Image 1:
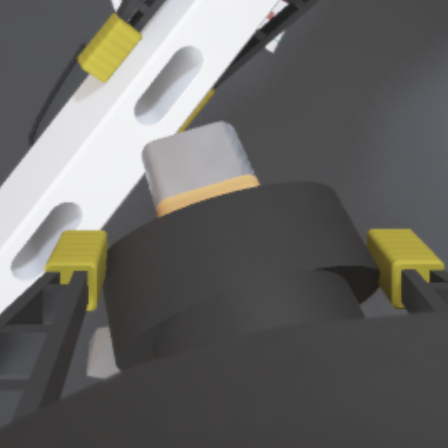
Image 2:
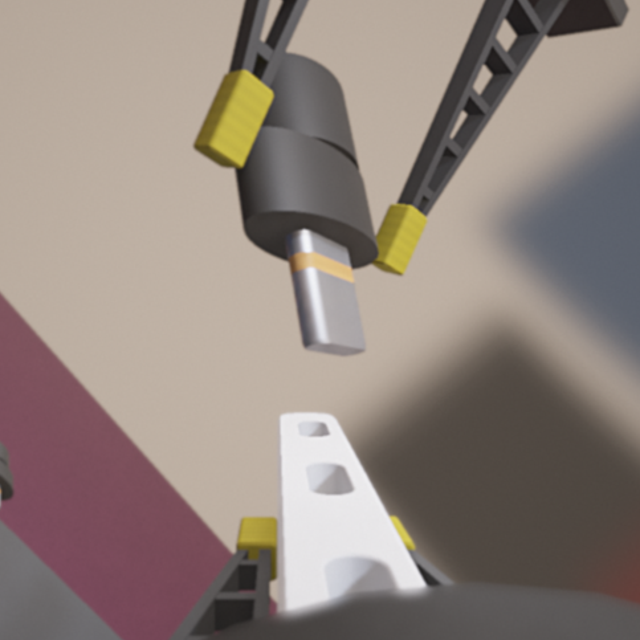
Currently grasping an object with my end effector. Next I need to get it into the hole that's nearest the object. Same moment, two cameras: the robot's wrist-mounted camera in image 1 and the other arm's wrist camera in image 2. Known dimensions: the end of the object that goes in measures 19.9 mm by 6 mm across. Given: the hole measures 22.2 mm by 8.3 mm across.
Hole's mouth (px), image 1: (169, 86)
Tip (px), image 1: (187, 140)
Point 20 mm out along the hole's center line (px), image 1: (199, 118)
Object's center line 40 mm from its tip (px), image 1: (250, 315)
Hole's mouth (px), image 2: (328, 476)
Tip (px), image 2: (336, 350)
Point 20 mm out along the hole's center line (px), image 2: (328, 375)
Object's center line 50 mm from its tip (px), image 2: (298, 136)
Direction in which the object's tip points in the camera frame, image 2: [0.15, 0.96, -0.25]
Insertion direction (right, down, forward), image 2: [0.00, 1.00, 0.03]
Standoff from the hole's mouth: 25 mm
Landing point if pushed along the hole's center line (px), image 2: (336, 470)
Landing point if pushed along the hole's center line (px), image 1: (151, 97)
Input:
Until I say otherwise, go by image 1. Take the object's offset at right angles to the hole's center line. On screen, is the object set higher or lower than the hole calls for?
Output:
lower
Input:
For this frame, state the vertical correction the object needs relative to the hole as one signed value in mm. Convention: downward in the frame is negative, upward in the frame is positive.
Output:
+2 mm
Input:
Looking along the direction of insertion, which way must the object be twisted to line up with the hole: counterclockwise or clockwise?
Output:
counterclockwise
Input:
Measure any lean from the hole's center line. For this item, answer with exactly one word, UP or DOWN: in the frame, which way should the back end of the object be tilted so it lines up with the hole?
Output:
UP
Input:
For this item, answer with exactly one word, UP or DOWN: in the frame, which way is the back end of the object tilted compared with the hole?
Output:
DOWN
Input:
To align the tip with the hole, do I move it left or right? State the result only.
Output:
Right
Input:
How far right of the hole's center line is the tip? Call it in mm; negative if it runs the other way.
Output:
-5
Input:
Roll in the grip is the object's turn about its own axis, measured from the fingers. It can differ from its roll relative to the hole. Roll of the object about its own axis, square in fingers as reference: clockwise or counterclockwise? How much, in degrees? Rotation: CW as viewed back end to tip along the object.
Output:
Counterclockwise, 8 degrees
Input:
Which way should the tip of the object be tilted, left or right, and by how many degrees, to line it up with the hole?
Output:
Left, 4 degrees
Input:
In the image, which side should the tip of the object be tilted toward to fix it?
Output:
Left
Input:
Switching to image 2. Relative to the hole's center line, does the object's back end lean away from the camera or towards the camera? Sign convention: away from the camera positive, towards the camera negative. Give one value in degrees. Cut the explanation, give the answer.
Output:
16
